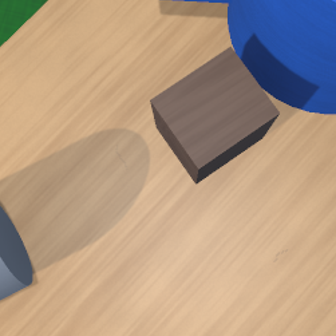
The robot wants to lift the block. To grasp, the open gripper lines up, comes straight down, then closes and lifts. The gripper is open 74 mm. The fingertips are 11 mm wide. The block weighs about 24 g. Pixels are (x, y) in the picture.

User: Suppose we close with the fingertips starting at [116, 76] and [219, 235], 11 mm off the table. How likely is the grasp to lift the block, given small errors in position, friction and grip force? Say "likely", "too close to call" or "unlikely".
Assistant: too close to call
